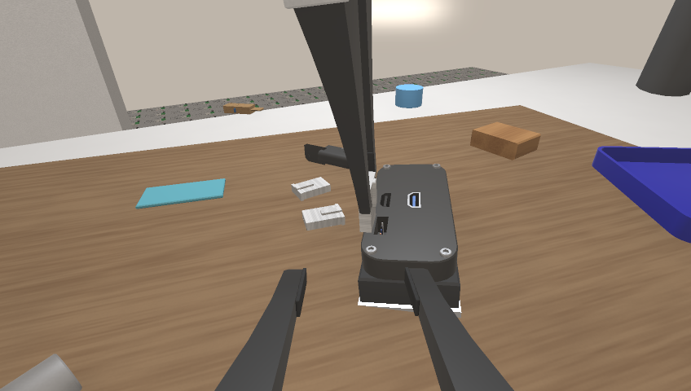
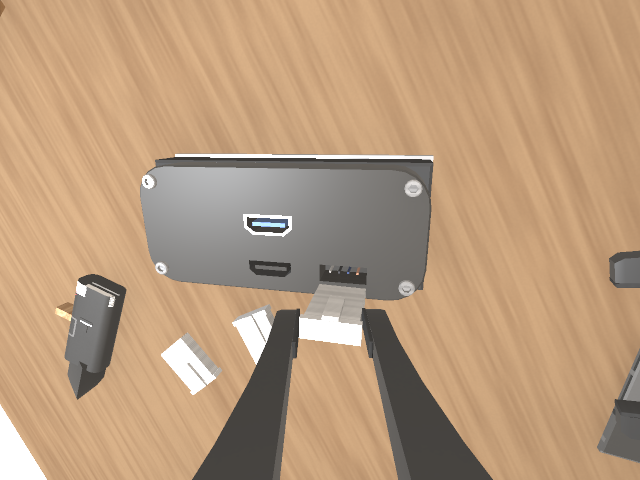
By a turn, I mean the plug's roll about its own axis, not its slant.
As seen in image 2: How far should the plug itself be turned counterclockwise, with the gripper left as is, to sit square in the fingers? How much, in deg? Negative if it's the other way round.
2

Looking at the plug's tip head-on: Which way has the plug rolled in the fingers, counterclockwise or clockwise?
counterclockwise

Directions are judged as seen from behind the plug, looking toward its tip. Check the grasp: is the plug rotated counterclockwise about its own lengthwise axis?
no

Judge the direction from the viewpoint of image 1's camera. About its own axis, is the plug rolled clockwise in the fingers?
yes
